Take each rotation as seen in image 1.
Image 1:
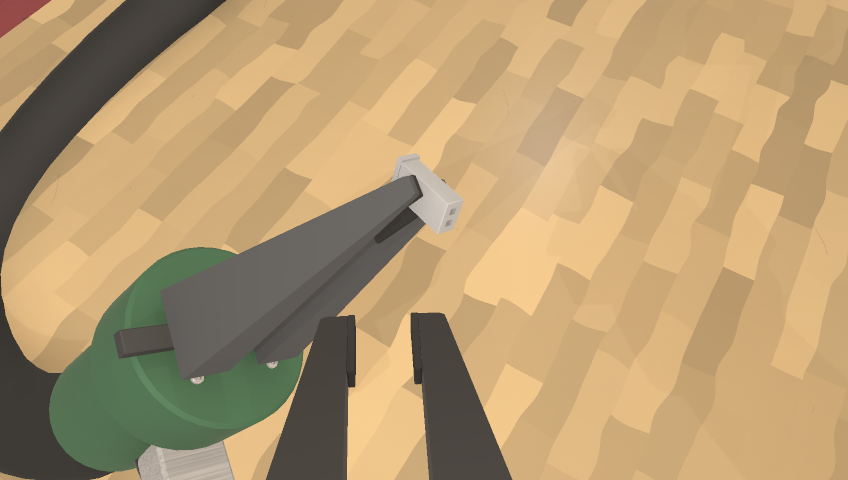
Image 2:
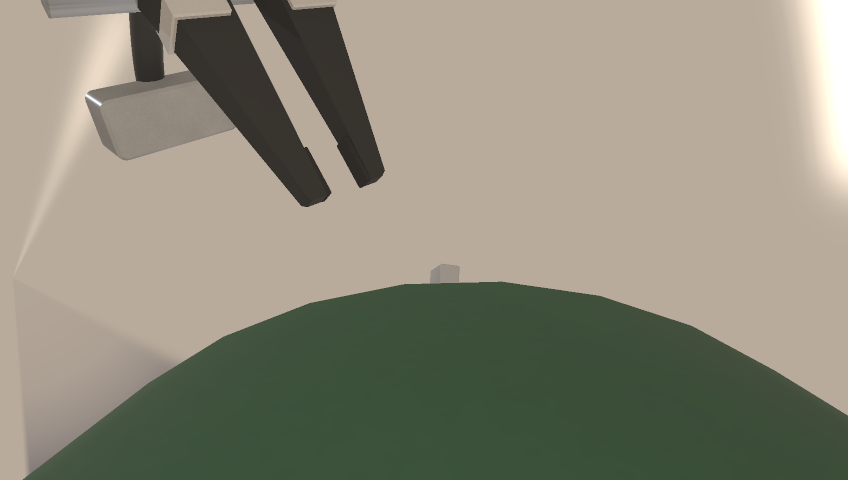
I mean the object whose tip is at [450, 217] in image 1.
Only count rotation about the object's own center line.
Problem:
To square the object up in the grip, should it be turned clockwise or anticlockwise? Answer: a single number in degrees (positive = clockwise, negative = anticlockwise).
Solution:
17
